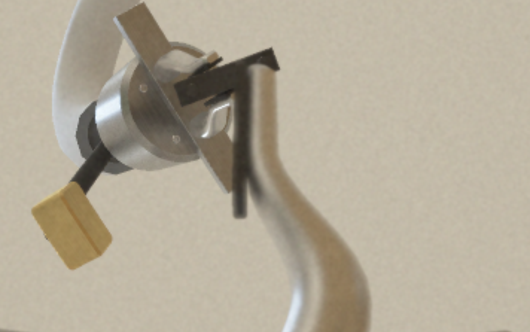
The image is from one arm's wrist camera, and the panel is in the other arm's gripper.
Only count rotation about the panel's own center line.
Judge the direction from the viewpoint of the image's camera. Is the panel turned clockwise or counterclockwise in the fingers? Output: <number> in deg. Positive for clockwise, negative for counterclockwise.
12

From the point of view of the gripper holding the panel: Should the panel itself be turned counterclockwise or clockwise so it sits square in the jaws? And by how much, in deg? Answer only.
12° clockwise

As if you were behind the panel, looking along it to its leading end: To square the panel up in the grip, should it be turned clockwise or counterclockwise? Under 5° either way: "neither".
Clockwise

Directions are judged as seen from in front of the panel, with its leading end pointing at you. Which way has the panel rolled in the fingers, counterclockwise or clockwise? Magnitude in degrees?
12° clockwise
